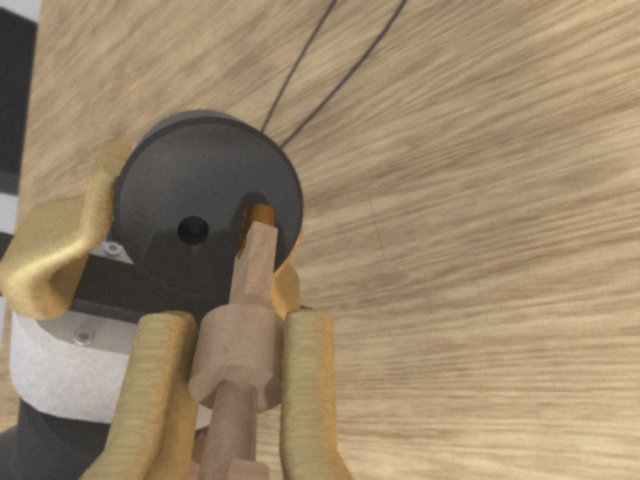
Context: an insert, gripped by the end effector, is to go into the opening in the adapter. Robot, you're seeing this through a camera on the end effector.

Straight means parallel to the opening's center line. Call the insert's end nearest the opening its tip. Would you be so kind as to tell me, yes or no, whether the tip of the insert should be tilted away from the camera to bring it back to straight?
Yes
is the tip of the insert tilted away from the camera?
no
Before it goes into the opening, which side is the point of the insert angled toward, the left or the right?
It's angled toward the right.
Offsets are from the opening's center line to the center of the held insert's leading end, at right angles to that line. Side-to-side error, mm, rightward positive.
12 mm
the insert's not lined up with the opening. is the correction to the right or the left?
to the left
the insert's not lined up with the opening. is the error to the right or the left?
to the right
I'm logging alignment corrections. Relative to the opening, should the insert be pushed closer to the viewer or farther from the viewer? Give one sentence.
It should be pushed farther from the viewer.
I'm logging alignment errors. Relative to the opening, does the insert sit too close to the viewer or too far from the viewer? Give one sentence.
It sits too close to the viewer.
